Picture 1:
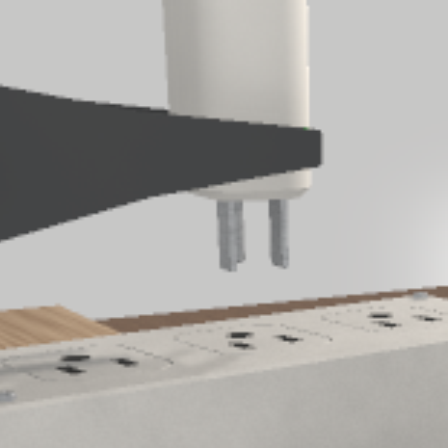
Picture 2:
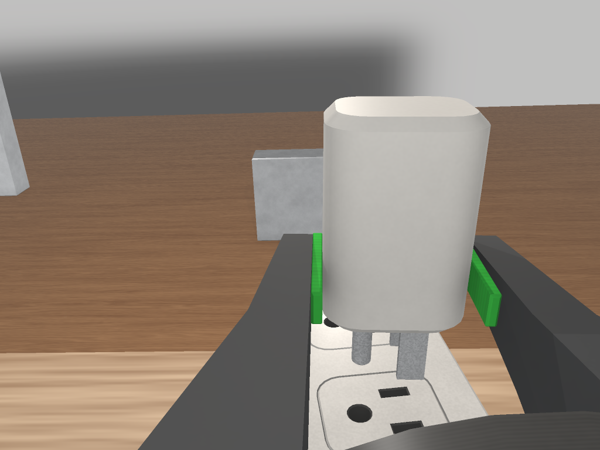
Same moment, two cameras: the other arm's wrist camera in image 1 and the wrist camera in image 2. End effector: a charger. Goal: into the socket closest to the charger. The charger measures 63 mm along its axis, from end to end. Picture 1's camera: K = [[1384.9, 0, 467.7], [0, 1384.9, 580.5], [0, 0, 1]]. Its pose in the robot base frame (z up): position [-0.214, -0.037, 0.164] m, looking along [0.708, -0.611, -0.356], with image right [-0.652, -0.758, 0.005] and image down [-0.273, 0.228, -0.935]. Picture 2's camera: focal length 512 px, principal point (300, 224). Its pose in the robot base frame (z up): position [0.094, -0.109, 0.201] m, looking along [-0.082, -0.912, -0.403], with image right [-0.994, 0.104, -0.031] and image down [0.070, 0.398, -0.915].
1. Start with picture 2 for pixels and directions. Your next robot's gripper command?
Turn the charger 8° counterclockwise, as seen from its rear end. Shift the charger 1.0 mm away from the camera. Then push it straight in.
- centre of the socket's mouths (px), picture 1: (252, 338)
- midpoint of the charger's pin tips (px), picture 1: (245, 265)
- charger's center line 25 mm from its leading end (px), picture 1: (240, 151)
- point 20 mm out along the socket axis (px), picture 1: (248, 252)
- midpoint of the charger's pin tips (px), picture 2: (384, 360)
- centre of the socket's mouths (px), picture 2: (381, 410)
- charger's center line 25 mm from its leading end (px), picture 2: (391, 272)
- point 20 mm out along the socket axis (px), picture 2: (384, 348)
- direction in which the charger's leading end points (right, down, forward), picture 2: [0.01, 0.91, 0.40]
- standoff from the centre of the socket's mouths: 17.2 mm
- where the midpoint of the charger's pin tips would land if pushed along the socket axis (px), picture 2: (382, 413)
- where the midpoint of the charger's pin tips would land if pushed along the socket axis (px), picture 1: (249, 339)
